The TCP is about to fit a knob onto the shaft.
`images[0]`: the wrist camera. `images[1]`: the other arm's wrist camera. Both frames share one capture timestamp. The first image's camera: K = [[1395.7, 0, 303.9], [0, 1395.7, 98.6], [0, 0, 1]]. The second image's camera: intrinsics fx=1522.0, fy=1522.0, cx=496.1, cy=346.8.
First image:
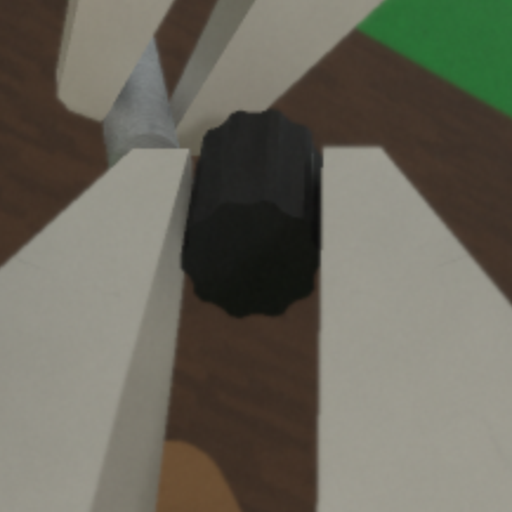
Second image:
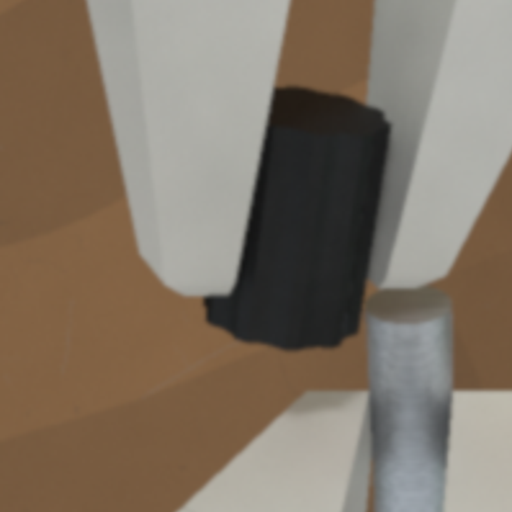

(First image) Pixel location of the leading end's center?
(260, 164)

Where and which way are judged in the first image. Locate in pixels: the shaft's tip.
(146, 166)

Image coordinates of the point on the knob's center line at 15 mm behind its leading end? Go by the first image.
(254, 231)

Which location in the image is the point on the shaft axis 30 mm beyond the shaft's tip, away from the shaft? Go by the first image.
(173, 310)

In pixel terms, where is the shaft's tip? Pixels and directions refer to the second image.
(408, 303)

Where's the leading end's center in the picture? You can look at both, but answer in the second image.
(281, 317)

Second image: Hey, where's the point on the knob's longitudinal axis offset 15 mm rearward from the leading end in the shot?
(301, 171)

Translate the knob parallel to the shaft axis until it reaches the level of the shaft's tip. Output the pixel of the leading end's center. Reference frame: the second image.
(282, 332)

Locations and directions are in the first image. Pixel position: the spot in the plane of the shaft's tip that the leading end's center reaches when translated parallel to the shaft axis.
(257, 157)

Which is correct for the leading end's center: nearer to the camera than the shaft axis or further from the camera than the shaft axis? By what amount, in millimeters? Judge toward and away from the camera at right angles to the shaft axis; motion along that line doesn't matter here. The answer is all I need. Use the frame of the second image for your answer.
4.8 mm nearer

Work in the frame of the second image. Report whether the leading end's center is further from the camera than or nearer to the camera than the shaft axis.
Nearer

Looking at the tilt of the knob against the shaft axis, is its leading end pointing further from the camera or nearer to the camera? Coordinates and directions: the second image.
Nearer

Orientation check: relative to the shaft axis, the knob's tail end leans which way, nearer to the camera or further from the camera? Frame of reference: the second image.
Further

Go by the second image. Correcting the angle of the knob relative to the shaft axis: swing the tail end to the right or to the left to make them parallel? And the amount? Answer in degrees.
11° left
